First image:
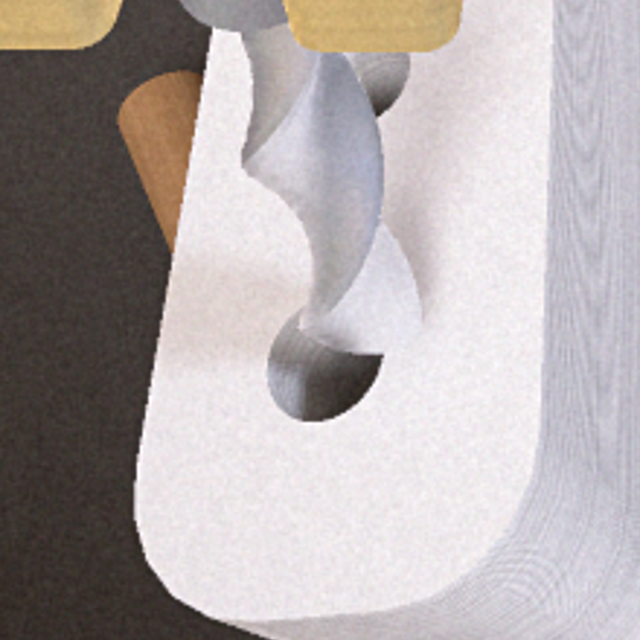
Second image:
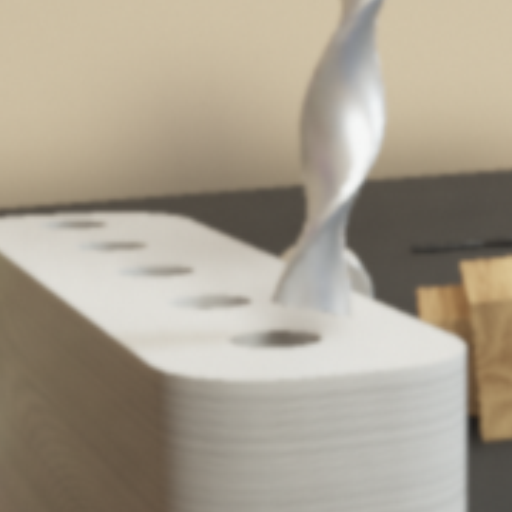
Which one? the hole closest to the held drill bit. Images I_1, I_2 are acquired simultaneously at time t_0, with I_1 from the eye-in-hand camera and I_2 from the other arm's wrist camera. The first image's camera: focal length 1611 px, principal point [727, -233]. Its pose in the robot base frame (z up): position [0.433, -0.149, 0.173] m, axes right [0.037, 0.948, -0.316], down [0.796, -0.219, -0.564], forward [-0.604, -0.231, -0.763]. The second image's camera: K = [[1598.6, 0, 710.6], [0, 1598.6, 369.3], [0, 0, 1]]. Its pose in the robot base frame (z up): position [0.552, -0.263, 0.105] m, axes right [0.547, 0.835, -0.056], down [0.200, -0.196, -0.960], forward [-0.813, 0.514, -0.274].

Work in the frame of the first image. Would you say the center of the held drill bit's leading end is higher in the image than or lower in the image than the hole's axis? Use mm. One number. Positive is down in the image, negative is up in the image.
-1.1
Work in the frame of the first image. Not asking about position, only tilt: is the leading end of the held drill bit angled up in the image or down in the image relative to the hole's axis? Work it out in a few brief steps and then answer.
Leading end at [364, 328]
30 mm back along its center line: [296, 99]
If it were straight, that would be at [166, 170]
The difference has a component of 70.3 px up in the image
At about 15.99 px/mm, that's 70.3 / 15.99 = 4.4 mm
Its tail end leans asin(4.4 / 30) = 8° that way, so its leading end points down in the image
=> down
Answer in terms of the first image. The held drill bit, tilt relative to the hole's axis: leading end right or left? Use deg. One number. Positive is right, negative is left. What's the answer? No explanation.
-13
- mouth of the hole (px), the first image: [325, 357]
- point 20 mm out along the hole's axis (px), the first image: [199, 266]
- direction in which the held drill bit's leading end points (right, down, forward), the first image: [-0.02, 0.71, 0.71]
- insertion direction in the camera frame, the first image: [0.21, 0.58, 0.78]
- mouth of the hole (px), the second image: [275, 339]
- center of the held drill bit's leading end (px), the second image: [311, 309]
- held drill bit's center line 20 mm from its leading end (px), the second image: [342, 120]
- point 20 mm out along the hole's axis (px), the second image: [270, 142]
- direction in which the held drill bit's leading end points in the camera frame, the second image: [-0.15, 0.99, -0.03]
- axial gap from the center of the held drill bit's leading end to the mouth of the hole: 2.6 mm
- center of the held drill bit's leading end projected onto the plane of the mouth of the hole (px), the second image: [312, 334]
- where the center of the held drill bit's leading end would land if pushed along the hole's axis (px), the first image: [378, 339]
